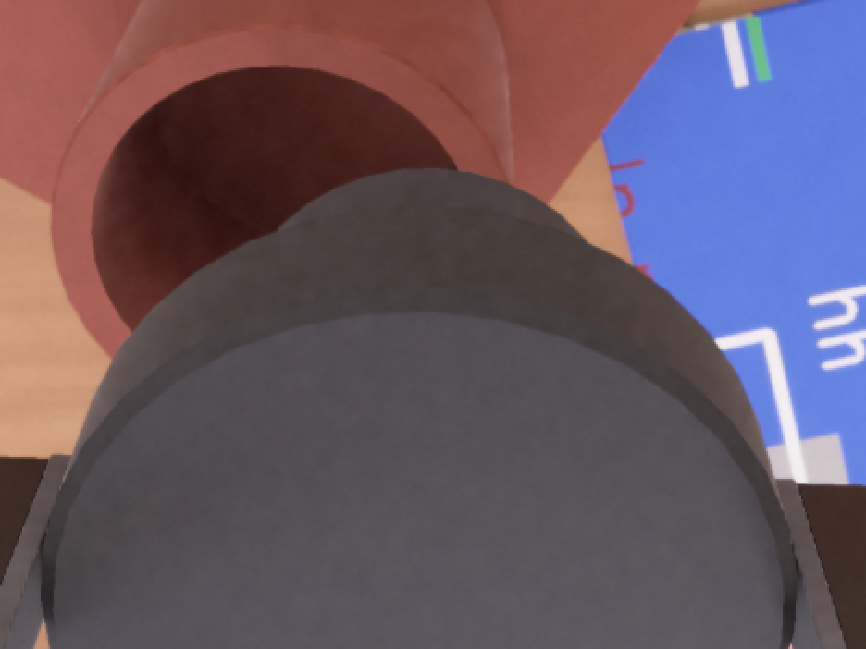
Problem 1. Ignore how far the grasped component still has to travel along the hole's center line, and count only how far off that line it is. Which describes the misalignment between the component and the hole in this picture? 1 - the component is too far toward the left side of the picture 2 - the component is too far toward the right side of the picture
2
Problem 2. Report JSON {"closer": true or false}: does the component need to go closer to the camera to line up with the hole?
{"closer": false}
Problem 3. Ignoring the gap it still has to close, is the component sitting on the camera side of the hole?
Yes
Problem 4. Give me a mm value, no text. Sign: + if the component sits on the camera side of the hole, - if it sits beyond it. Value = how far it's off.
2.0
